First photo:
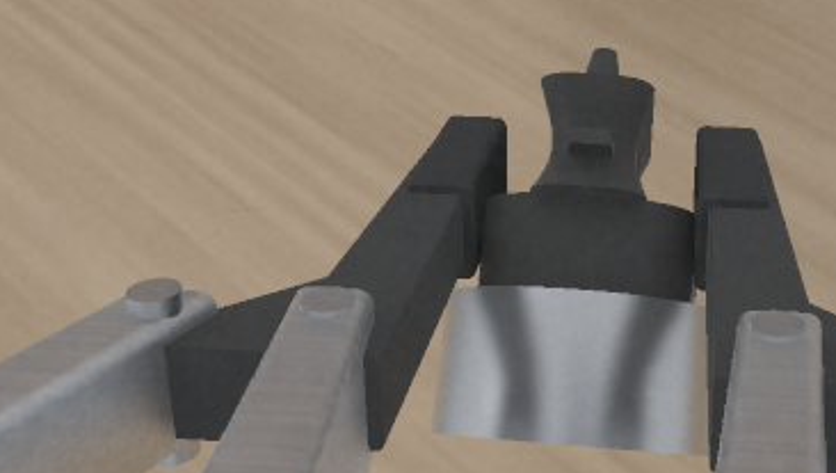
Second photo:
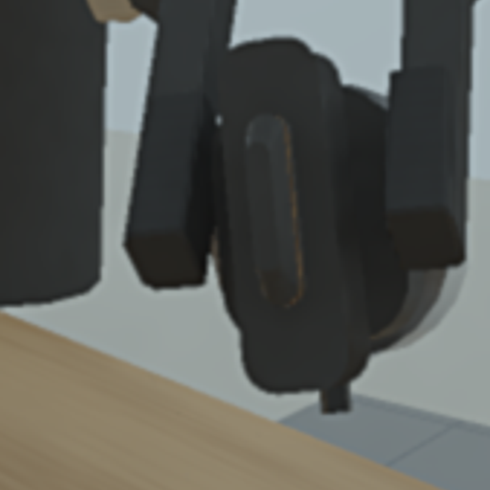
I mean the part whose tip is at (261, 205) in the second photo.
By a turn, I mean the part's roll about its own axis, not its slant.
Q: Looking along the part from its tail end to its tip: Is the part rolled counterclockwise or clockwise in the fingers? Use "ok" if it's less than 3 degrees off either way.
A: ok
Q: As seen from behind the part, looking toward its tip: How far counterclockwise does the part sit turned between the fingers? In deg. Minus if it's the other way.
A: -1.7
